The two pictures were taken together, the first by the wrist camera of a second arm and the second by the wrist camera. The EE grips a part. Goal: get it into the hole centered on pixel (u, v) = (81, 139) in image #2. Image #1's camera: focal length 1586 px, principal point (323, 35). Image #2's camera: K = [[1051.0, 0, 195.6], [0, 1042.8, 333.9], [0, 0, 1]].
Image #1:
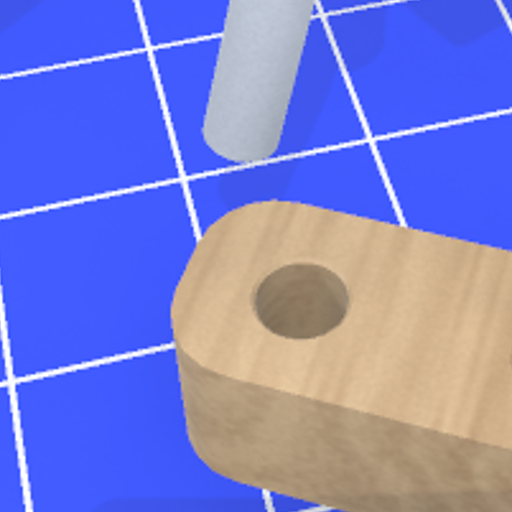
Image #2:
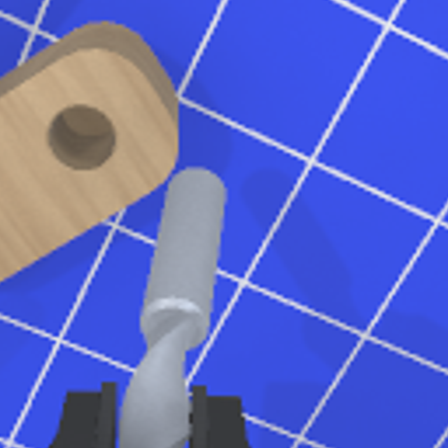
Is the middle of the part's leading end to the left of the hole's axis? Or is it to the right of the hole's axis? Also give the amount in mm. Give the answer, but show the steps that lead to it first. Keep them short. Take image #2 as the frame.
Leading end at (197, 190), hole at (81, 139)
Gap along the axis ≈ 8.4 mm
Pushed straight in, it lands at (196, 175)
Its miss has a component of 117.7 px to the right
Scale that way ≈ 5.33 px/mm
Offset = 117.7 / 5.33 = 22.1 mm
Answer: 22.1 mm right
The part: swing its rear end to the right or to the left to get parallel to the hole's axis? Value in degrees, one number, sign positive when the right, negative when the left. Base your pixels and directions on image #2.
4
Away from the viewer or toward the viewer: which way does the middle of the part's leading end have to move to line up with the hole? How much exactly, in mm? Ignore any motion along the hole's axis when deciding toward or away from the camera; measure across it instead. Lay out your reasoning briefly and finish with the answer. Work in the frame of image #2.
Image #2: leading end at (197, 190), hole at (81, 139)
Image #1: leading end at (239, 140), hole at (301, 297)
Let g be the gap along the axis, d the offset away from image #2's camera, and s the offset to the right in image #2
s ≈ 22.1 mm
In image #2 it looks 2.8 mm out along the axis: 0.31 g + 0.94 d - 0.17 s = 2.8
In image #1 it looks 22.0 mm out along the axis: 0.6 g + 0.41 d + 0.69 s = 22.0
Solving: g = 8.4 mm, d = 4.2 mm
Answer: 4.2 mm toward
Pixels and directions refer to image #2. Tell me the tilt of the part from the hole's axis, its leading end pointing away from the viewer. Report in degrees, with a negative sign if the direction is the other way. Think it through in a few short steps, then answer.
If it were straight, the part would be seen about 20° from end-on
It's seen about 32° from end-on
Its rear end leans 32 - 20 = 12° away from the viewer, so its leading end points toward the viewer
Answer: -12
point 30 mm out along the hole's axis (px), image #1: (294, 144)
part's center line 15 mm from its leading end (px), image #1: (258, 60)
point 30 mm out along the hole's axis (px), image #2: (66, 194)
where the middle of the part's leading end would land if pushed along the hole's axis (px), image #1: (243, 179)
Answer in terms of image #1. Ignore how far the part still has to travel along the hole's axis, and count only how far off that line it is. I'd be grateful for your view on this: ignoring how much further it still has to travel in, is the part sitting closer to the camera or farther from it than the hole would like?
farther
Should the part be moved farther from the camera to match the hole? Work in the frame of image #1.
No
